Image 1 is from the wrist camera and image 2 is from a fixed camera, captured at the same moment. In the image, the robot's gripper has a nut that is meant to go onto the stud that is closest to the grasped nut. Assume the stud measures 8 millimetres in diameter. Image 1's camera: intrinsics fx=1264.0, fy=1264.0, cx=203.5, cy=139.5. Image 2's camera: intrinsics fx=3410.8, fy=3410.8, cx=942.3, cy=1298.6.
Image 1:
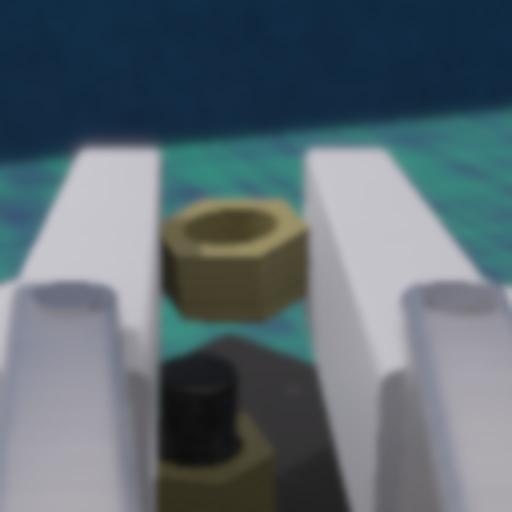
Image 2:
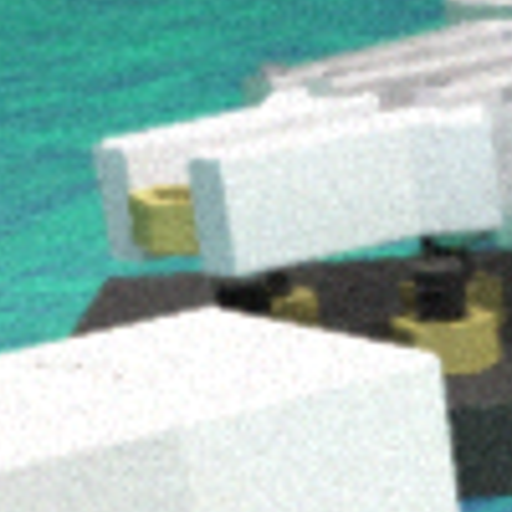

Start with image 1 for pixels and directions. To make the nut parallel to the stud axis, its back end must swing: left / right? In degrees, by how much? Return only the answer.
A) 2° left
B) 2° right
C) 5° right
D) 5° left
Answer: C
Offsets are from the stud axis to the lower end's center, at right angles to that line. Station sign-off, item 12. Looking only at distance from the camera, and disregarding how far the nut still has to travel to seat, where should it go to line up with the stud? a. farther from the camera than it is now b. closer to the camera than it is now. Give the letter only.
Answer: b
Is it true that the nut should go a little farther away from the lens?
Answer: No
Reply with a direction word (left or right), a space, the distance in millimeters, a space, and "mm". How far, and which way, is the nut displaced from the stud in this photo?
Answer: right 3.6 mm
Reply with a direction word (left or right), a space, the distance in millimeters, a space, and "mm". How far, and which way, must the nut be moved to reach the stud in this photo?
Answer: left 3.6 mm
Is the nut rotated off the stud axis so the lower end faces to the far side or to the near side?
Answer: Far side
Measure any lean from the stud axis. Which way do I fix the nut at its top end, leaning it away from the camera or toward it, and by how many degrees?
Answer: Away from the camera, 3°
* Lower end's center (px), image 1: [236, 292]
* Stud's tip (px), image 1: [196, 370]
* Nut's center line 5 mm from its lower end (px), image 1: [232, 243]
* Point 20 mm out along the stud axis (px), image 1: [197, 158]
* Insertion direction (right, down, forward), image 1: [-0.01, 0.96, 0.28]
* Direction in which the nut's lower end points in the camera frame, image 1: [0.09, 0.94, 0.33]
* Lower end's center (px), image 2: [185, 245]
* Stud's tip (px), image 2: [240, 278]
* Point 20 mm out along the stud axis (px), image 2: [217, 129]
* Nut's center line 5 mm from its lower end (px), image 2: [183, 208]
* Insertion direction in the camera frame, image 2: [0.06, 0.88, 0.47]
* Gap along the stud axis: 5.2 mm
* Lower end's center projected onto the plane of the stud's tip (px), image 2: [191, 283]
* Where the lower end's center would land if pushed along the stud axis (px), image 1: [235, 343]
